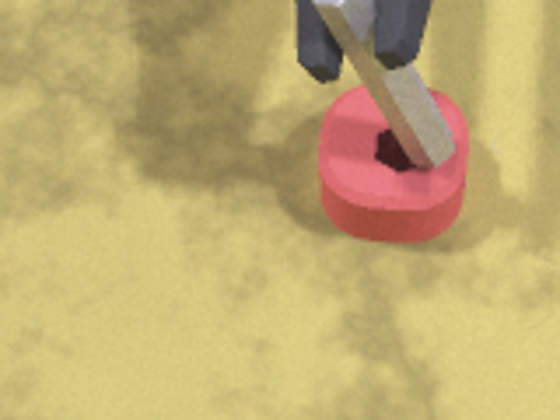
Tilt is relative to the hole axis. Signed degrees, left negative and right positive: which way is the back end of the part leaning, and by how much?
-21°
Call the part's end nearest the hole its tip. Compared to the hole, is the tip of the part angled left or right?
Right.
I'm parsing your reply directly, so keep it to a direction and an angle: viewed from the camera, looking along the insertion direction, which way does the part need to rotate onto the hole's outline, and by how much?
clockwise 13°
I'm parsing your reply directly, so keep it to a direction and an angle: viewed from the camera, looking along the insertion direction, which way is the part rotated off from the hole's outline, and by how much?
counterclockwise 13°
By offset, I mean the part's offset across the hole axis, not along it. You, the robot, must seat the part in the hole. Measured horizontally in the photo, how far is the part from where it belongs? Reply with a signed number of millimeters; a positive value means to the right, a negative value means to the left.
+4.6 mm
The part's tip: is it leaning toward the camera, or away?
toward
